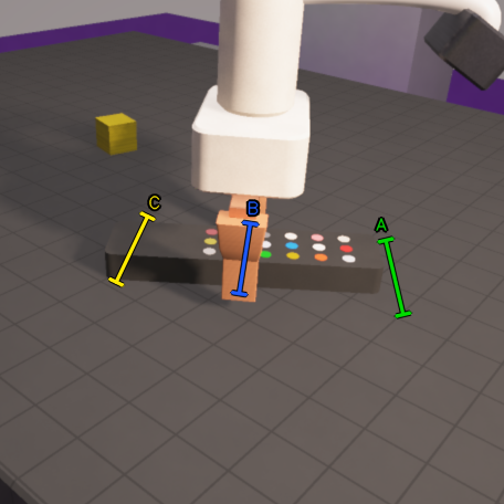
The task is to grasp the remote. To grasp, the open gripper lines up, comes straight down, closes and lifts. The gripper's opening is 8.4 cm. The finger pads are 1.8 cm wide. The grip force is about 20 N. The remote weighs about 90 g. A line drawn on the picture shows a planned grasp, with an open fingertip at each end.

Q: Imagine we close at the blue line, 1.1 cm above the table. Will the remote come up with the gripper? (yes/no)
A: yes
